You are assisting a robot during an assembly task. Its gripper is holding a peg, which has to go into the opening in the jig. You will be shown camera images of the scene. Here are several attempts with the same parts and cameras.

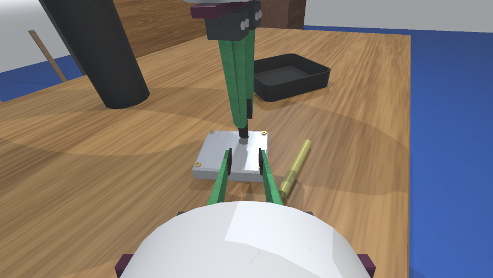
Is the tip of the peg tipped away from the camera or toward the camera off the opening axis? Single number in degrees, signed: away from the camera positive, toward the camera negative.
2.0
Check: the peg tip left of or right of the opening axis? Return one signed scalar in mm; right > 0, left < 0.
0.8
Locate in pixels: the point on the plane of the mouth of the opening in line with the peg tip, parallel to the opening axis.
(245, 139)
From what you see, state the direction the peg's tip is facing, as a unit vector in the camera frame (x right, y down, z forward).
[0.06, 0.76, 0.64]
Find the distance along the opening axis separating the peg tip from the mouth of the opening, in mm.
6.6

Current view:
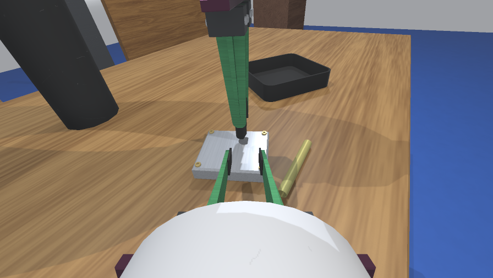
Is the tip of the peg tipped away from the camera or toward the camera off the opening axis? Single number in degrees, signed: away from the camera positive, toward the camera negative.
-2.9
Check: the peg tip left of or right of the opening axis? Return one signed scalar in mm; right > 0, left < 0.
-2.2
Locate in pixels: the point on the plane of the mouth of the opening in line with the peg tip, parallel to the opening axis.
(242, 141)
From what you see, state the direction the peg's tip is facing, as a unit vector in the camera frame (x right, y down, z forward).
[0.06, 0.81, 0.58]
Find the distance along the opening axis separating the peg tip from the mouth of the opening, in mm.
8.1

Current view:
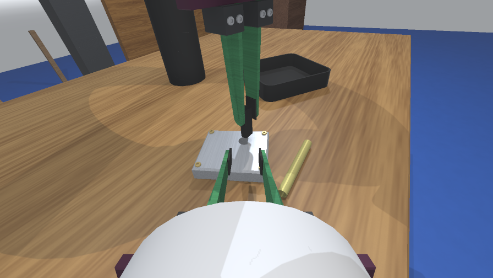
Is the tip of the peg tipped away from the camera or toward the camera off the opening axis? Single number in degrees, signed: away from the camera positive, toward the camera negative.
-3.1
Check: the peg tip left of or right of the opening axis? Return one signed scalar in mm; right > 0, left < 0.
3.5
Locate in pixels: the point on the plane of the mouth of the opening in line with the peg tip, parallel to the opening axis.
(247, 140)
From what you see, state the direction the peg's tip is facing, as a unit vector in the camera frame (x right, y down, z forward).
[0.05, 0.82, 0.57]
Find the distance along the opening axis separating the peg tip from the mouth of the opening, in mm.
8.7

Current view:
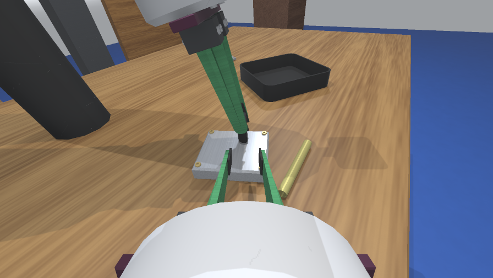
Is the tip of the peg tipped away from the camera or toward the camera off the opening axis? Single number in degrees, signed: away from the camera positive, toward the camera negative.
4.7
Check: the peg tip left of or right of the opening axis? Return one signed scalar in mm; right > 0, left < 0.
-0.2
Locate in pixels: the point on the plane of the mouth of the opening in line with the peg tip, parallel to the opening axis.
(244, 140)
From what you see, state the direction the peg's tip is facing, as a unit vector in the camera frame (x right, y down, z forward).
[0.07, 0.73, 0.68]
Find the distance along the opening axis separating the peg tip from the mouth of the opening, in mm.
2.4

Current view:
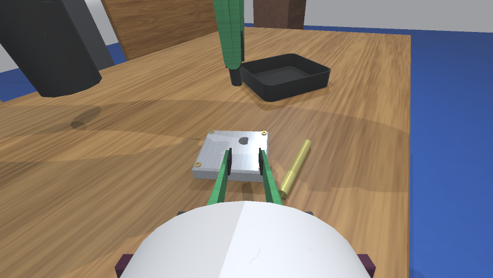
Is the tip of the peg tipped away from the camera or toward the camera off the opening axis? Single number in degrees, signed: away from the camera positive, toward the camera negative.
7.0
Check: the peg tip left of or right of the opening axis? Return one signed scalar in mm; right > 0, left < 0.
-0.9
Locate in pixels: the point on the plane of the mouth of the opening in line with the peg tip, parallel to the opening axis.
(243, 139)
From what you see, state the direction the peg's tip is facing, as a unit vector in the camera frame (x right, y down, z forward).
[0.13, 0.70, 0.71]
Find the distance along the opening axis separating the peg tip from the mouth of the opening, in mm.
69.0
